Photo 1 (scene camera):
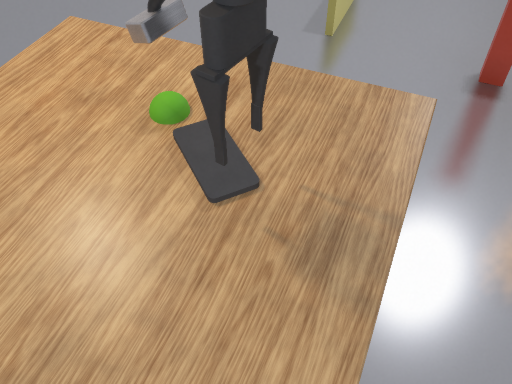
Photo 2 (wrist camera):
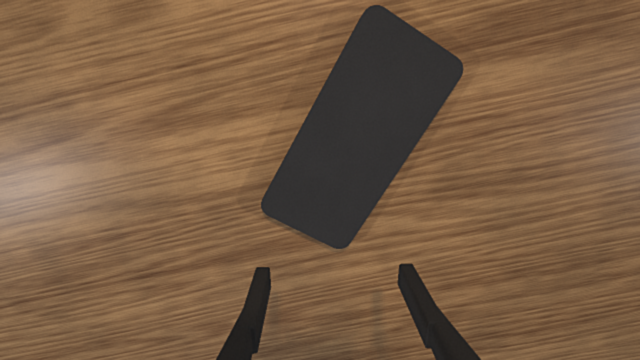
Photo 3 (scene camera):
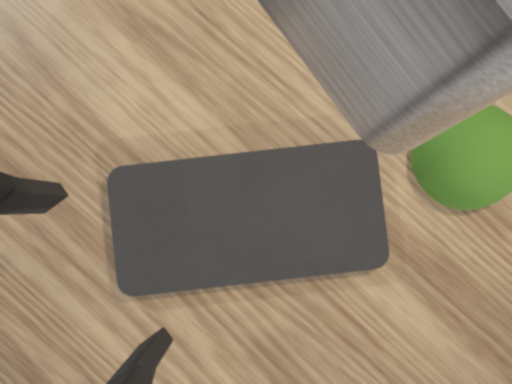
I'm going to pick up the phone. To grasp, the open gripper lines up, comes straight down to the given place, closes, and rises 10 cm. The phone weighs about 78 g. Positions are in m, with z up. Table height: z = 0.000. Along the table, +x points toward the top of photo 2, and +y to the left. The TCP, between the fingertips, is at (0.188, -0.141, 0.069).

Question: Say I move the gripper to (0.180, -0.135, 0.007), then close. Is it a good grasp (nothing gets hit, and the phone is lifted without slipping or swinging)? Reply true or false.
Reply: false
